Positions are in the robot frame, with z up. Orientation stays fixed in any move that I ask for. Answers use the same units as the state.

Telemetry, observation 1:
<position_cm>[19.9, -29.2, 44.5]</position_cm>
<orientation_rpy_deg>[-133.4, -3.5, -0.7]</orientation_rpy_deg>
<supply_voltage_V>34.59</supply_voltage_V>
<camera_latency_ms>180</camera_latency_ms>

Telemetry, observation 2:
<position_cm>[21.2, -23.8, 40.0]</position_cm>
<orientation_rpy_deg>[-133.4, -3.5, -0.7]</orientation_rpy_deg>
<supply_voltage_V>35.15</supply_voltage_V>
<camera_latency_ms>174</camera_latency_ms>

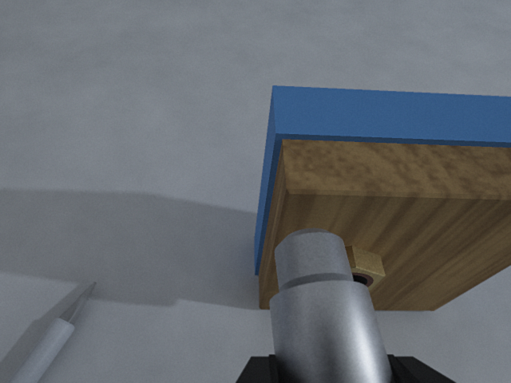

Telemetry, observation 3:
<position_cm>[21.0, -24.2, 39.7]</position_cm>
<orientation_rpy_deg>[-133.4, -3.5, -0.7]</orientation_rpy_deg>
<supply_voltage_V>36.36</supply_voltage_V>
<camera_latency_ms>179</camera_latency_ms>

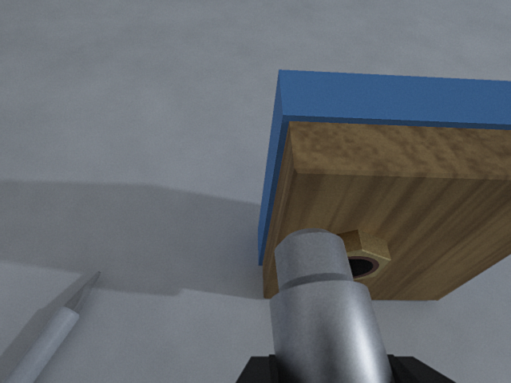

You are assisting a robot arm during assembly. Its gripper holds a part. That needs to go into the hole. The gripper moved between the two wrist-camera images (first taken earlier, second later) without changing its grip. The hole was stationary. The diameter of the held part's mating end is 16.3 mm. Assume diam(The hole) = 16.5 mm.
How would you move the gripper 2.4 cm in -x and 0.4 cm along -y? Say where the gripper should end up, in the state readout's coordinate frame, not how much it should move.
[18.6, -24.6, 39.7]
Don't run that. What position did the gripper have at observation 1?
[19.9, -29.2, 44.5]
